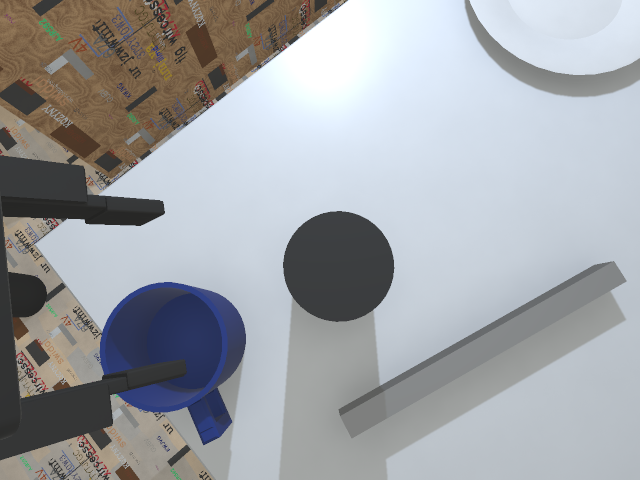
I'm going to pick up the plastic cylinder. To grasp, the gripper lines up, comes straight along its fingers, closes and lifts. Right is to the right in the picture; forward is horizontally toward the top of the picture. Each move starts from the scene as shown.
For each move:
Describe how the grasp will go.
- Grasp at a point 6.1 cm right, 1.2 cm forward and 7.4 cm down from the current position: It slips out as the fingers close.
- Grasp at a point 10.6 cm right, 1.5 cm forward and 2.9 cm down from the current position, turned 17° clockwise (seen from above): The fingers miss it, and close on air.
